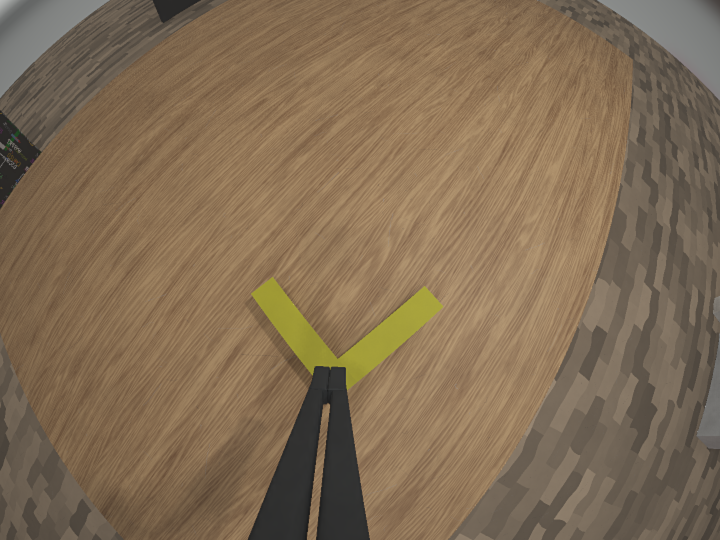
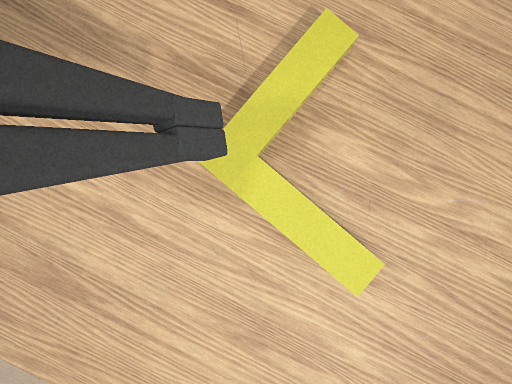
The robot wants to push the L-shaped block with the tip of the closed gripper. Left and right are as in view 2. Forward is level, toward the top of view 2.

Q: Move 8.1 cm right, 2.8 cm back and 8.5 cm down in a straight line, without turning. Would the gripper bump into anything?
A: No
